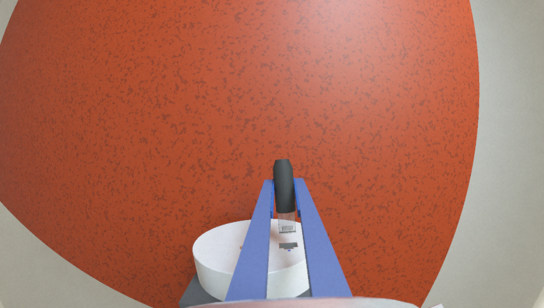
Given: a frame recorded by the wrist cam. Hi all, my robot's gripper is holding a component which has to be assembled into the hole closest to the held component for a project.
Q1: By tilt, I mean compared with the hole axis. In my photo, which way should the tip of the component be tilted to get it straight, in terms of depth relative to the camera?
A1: Away from the camera
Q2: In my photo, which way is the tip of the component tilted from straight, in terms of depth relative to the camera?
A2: Toward the camera
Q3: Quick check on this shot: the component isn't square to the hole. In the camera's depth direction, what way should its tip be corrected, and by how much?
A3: Away from the camera, 9°
